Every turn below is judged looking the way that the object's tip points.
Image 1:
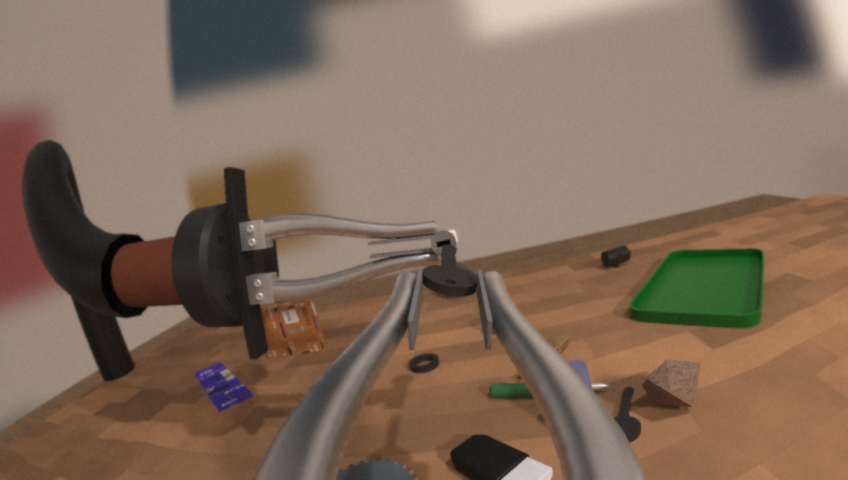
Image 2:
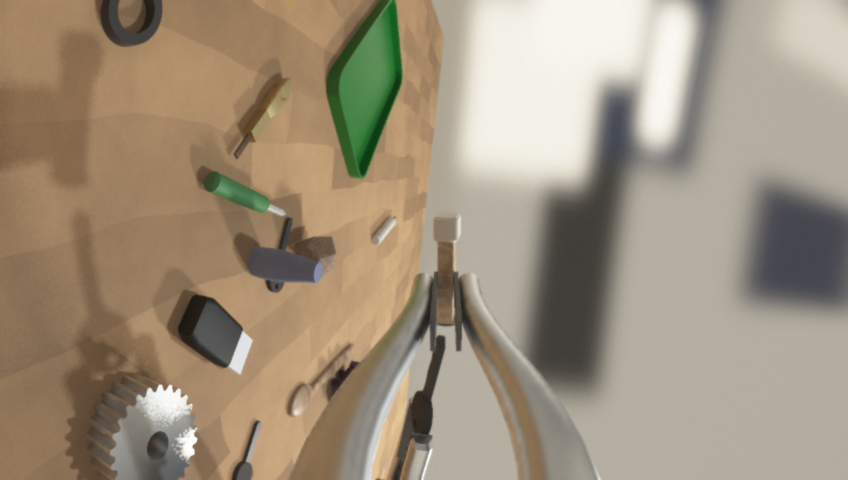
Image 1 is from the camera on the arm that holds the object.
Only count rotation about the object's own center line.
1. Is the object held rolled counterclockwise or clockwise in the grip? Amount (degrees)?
Clockwise, 10.8 deg
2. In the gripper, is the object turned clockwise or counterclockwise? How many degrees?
Clockwise, 10.8 deg
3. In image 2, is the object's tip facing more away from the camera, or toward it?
Toward
